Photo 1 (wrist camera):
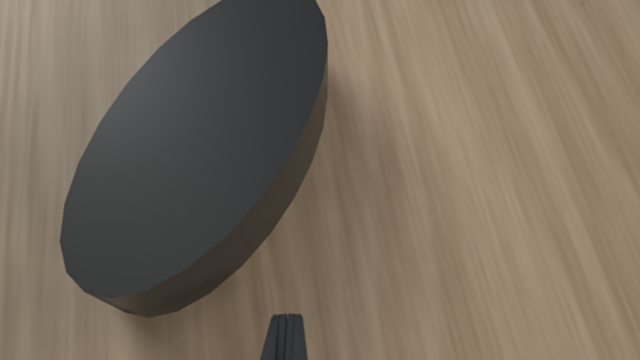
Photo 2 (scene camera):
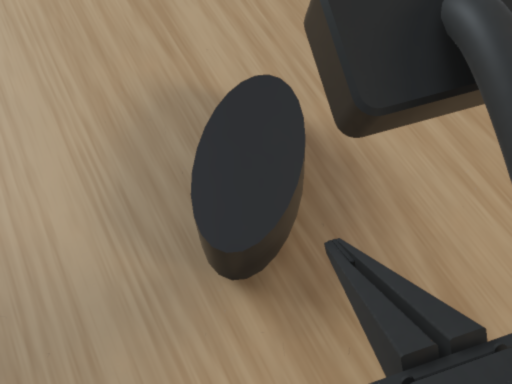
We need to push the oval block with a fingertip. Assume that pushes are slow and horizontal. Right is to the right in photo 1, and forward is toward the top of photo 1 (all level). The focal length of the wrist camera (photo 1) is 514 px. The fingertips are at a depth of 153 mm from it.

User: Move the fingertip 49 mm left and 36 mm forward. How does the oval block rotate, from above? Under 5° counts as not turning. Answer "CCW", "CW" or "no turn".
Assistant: CW
